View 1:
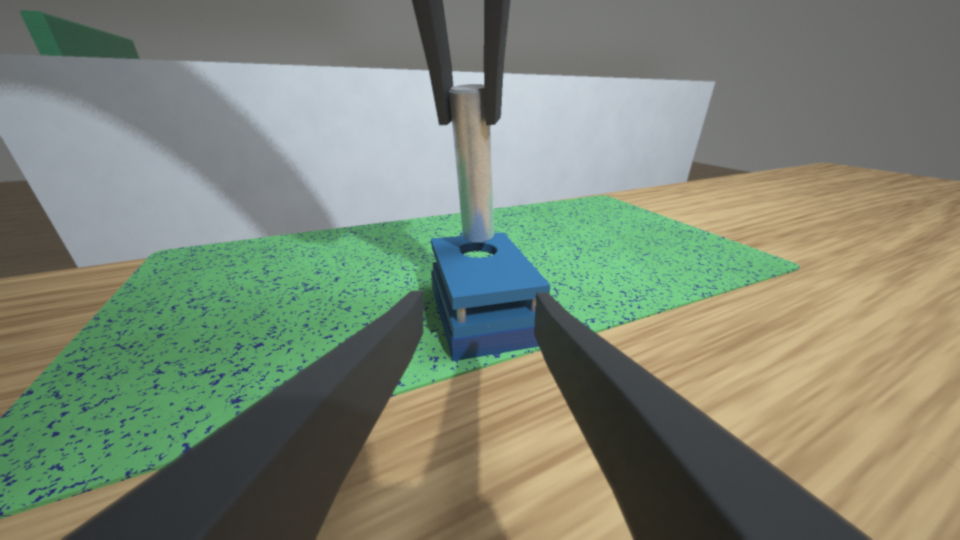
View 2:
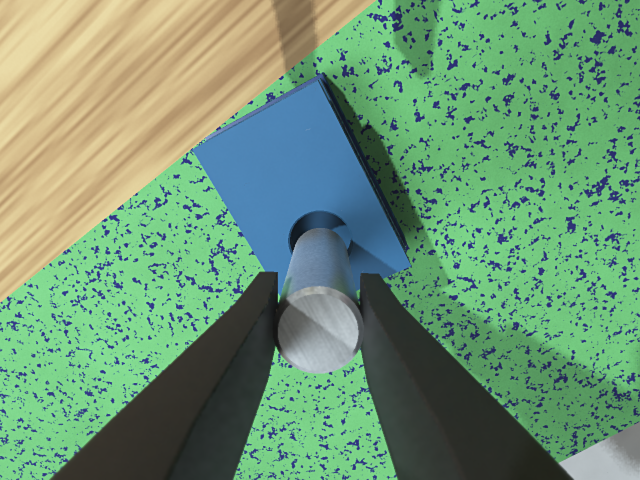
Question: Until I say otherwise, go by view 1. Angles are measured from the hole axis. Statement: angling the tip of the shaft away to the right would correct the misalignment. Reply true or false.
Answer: false
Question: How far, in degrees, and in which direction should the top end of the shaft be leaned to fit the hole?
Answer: 4° to the right
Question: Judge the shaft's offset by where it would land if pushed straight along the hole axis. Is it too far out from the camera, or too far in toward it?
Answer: Too far out from the camera, 1.6 mm.
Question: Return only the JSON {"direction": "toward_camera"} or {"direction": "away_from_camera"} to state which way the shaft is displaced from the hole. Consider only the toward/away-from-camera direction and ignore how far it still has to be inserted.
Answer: {"direction": "away_from_camera"}
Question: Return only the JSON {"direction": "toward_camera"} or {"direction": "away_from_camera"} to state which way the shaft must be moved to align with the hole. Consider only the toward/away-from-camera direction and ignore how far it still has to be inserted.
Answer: {"direction": "toward_camera"}
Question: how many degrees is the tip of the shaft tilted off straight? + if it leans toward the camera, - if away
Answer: -9°
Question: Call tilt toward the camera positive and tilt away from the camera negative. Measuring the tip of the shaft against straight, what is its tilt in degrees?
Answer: -9°
